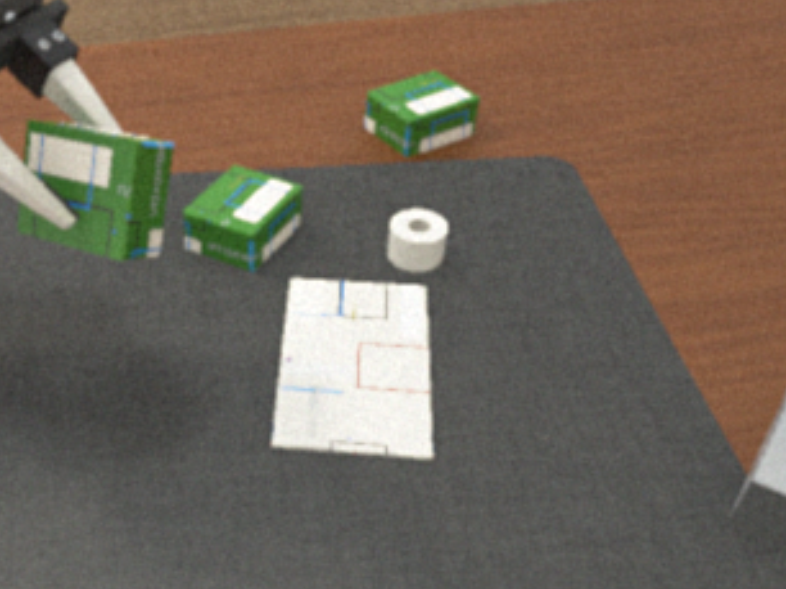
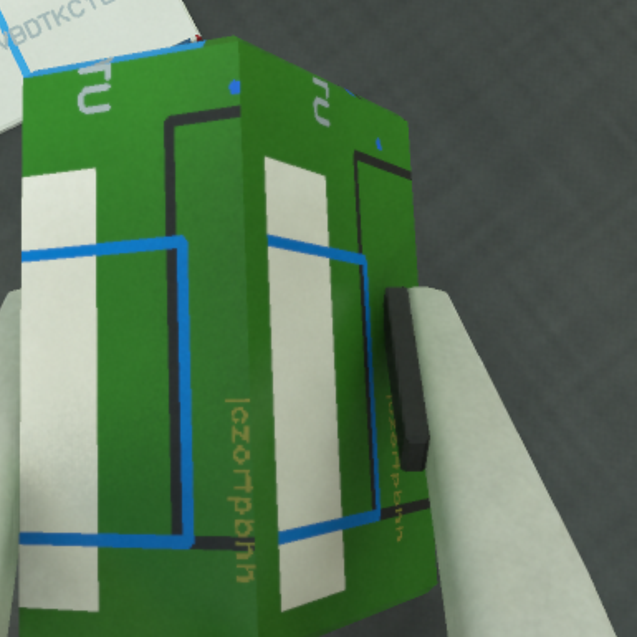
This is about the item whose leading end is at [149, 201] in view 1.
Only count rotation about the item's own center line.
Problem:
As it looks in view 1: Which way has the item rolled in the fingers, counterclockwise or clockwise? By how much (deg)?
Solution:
Clockwise, 28°
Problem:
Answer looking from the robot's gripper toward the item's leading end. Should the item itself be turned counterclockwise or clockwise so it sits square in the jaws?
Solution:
Clockwise
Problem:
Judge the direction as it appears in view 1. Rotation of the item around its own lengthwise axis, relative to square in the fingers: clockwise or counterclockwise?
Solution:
Clockwise
